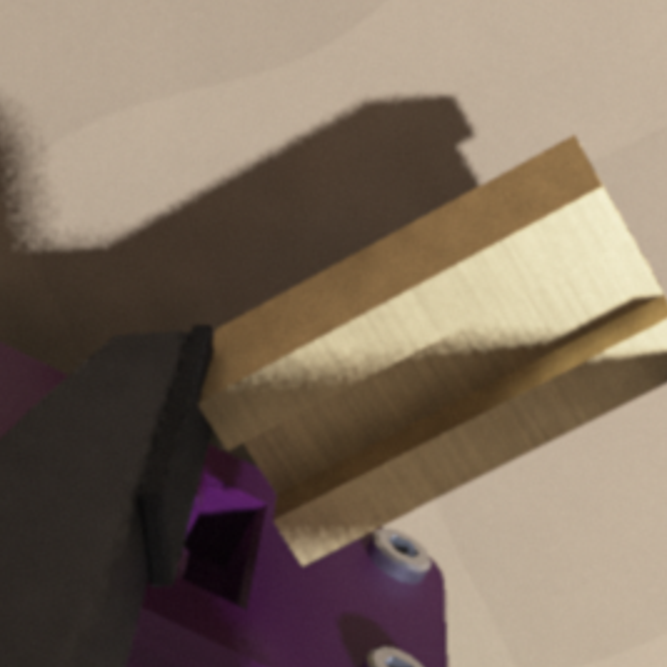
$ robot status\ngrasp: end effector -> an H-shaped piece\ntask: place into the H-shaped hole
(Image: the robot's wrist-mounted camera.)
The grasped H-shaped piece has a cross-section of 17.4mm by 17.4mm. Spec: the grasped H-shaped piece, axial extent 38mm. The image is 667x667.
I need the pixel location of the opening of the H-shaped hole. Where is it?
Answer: (163, 507)

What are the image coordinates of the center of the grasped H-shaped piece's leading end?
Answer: (257, 442)

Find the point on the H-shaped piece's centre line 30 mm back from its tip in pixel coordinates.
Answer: (553, 287)

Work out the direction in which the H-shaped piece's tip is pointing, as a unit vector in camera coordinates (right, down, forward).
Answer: [-0.85, 0.48, 0.20]

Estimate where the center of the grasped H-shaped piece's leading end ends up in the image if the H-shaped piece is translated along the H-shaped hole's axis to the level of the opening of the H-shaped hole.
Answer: (215, 519)

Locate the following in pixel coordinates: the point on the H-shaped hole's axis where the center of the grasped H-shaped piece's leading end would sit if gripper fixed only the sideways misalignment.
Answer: (204, 429)

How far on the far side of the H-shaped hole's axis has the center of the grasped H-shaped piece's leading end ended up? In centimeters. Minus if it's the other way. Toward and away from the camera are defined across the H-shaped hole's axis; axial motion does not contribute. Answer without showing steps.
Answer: 0.28

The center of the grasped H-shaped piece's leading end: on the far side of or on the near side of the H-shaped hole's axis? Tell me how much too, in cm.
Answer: far side, 0.28 cm

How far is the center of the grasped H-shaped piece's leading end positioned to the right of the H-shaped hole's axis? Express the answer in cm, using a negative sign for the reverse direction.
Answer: 0.47

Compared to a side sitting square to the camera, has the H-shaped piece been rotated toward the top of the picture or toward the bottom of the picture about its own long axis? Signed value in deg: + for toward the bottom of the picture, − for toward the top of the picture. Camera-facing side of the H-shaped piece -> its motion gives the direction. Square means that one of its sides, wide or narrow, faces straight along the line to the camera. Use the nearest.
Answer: 20

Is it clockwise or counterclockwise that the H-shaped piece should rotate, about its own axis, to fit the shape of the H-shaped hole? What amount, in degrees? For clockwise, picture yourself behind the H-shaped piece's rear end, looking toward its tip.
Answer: clockwise, 1°

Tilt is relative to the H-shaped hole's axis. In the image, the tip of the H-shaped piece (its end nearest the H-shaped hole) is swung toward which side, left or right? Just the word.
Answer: left

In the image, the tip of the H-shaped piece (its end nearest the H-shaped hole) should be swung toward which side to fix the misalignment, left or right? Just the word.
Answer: right
